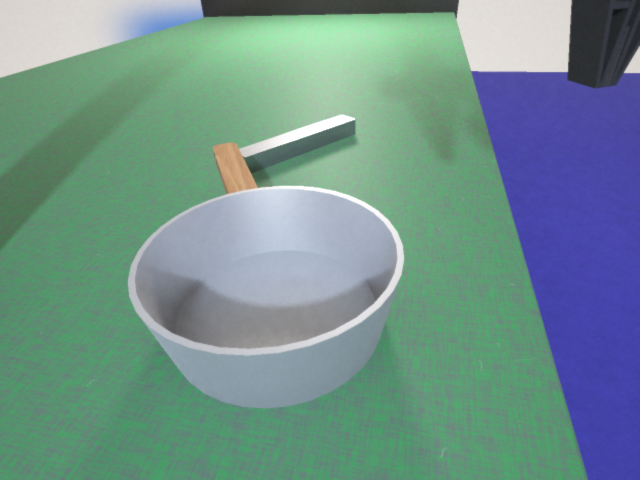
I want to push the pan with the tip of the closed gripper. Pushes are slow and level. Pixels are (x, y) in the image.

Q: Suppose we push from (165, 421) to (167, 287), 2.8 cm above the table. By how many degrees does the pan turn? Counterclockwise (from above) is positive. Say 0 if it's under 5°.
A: -33
